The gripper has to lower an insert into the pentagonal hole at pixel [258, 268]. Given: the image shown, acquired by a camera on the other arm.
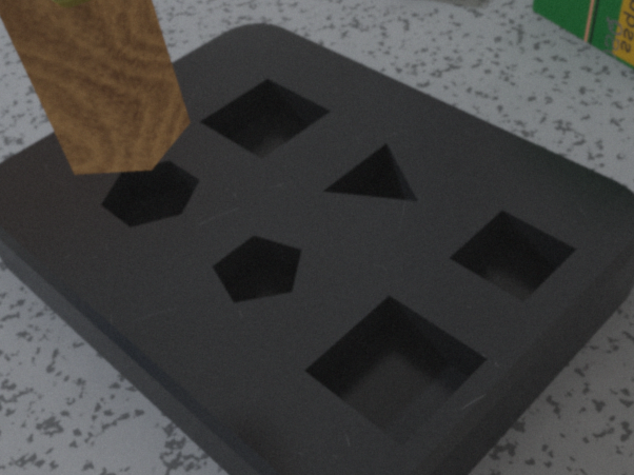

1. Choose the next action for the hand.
Swing the insert's top 2 deg toward the viewer, pivoting on its bottom. Turn it 13 deg anticlockwise, as seen from its top. Shift the insert 14.3 mm to the right and 10.9 mm away from the viewer. Then push it straight in.
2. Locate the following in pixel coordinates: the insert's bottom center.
(126, 138)
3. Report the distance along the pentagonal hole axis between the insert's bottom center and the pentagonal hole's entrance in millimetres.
43.4 mm
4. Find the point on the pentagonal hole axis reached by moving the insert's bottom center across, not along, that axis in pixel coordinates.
(211, 71)
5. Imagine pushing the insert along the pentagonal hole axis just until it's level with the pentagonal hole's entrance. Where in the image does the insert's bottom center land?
(196, 332)
